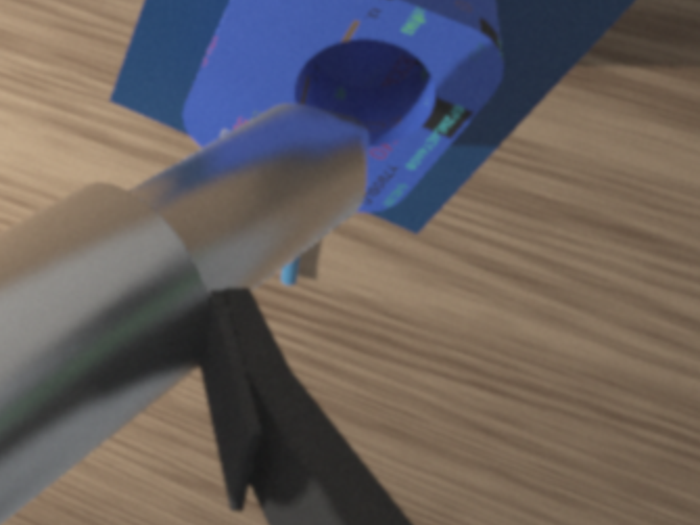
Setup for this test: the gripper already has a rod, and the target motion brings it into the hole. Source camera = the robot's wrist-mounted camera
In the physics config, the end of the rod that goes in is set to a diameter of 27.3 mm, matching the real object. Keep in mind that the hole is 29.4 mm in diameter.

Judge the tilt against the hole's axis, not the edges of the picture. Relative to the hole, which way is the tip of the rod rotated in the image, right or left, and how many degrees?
Right, 29 degrees

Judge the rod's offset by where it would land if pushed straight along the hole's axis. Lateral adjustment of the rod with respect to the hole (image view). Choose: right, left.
Right

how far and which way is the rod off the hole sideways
1.1 mm left

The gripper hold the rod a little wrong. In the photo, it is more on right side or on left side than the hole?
Left side

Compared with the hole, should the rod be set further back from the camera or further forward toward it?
Further forward

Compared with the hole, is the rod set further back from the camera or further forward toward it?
Further back

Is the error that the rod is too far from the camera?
Yes

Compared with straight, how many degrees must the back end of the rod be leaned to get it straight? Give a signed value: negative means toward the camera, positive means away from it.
+6°

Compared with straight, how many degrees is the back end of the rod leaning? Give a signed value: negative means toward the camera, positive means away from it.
-6°
